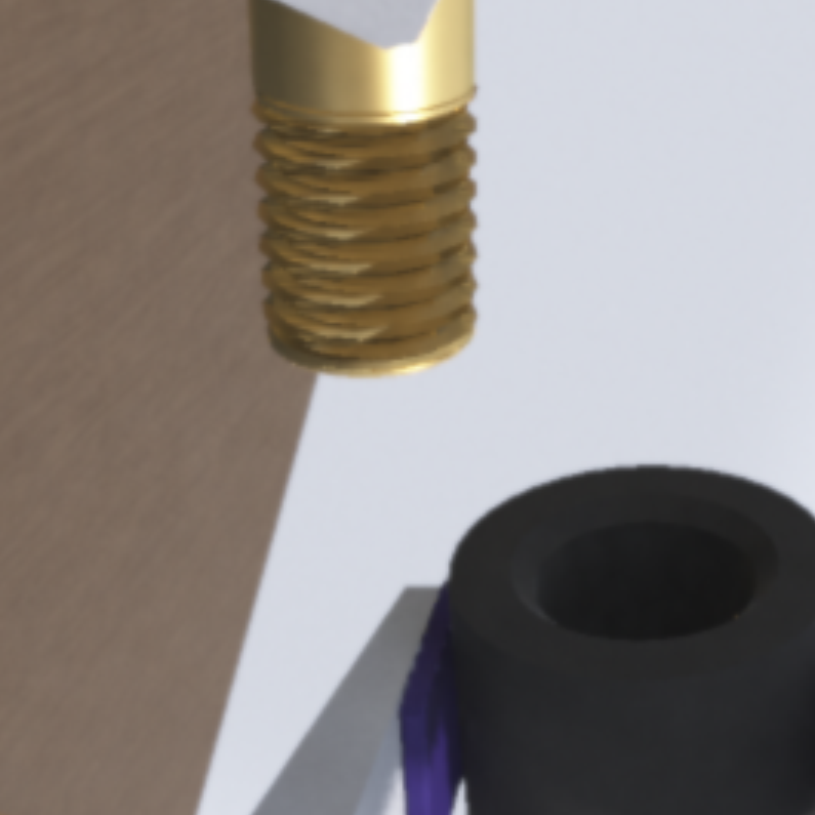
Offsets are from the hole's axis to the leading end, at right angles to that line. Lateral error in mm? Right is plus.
-24 mm
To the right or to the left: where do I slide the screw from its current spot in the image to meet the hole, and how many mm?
To the right, 24 mm
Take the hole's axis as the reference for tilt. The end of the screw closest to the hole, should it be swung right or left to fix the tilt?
It should be swung right.
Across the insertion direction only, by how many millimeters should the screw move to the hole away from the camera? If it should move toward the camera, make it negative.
-18 mm
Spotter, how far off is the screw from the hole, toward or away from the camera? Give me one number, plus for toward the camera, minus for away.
-18 mm
